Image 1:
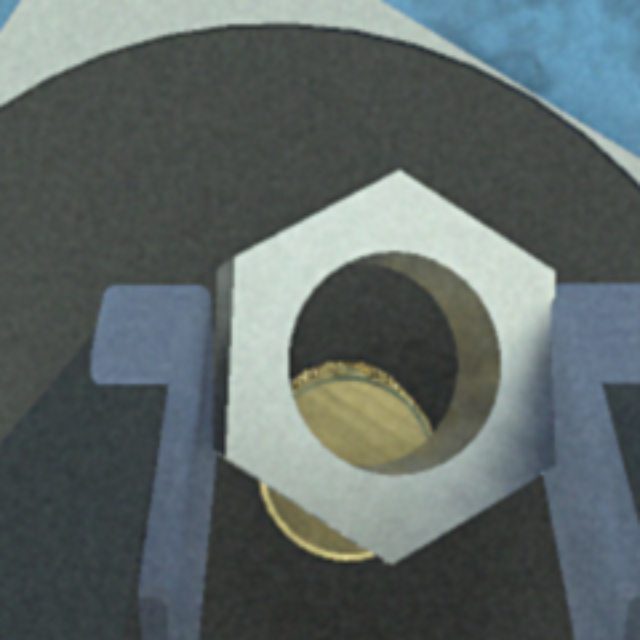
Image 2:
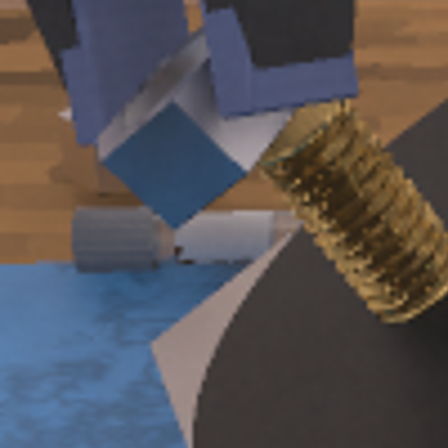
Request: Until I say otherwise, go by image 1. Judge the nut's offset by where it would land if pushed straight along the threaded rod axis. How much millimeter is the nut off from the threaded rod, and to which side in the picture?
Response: 1.3 mm to the right
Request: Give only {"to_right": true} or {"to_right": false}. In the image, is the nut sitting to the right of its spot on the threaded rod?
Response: {"to_right": true}
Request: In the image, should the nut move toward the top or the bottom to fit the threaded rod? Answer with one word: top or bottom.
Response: bottom
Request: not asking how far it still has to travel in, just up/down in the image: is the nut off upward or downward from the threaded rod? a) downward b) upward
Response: b
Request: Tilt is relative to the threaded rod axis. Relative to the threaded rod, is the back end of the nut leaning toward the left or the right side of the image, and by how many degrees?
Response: Toward the right side, 10 degrees
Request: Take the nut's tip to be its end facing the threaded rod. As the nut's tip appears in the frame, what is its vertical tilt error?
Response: Tip tilted down
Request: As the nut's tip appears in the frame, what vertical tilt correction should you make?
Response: Tip tilted up
